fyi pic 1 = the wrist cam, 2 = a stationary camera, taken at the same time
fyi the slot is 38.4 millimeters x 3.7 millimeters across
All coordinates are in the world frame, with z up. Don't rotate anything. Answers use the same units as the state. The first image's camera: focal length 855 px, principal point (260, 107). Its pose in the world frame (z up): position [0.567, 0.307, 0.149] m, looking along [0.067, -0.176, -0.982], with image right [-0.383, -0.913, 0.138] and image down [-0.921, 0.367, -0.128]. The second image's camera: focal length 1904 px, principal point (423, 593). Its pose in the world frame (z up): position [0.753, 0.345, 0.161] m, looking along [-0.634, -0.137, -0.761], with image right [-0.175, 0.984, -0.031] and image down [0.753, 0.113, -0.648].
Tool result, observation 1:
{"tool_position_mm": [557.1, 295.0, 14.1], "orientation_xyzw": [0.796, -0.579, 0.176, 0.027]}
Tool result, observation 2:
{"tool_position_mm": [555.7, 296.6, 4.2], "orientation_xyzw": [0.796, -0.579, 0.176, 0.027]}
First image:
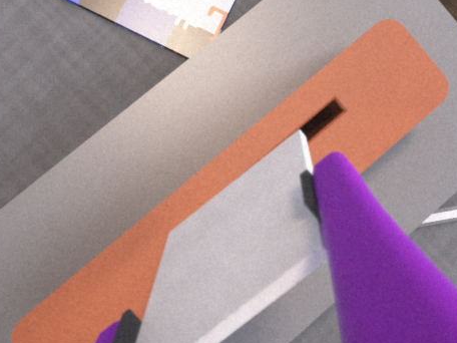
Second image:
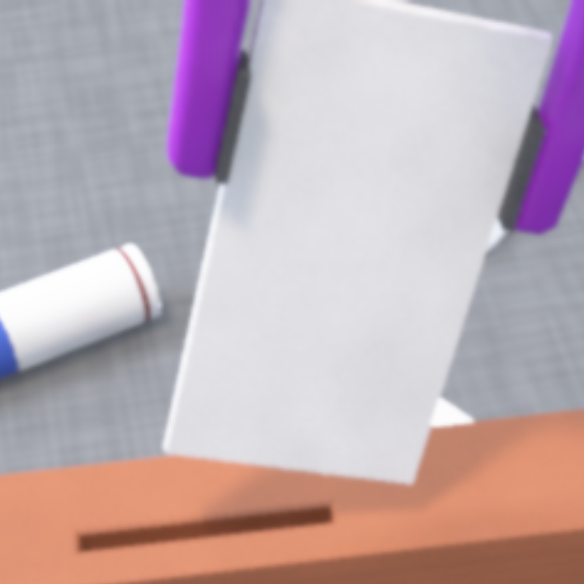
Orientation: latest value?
[0.796, -0.579, 0.176, 0.027]
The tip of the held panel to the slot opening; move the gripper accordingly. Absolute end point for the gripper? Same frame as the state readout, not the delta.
[558.1, 283.0, -8.5]
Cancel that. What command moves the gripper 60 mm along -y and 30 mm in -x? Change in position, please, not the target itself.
[-30.0, -60.0, 0.0]
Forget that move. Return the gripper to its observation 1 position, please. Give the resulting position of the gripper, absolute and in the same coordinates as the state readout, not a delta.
[557.1, 295.0, 14.1]
